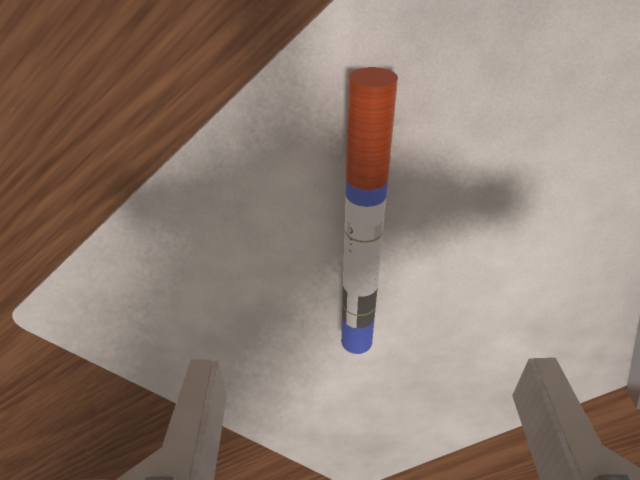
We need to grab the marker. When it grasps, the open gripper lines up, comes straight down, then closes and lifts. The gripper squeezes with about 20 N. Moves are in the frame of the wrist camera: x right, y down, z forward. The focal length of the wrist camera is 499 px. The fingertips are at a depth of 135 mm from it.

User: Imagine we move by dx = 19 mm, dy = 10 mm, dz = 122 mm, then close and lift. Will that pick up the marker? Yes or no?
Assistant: Yes

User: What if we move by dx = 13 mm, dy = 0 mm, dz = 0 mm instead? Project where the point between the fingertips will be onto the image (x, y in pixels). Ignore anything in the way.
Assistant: (419, 377)

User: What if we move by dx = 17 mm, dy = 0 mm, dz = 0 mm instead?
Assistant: (433, 377)

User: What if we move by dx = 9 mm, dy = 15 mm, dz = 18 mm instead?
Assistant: (394, 409)

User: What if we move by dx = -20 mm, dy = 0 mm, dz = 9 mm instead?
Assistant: (300, 368)

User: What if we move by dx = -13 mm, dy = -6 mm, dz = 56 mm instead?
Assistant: (323, 322)

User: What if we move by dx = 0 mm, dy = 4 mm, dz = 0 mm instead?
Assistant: (371, 393)
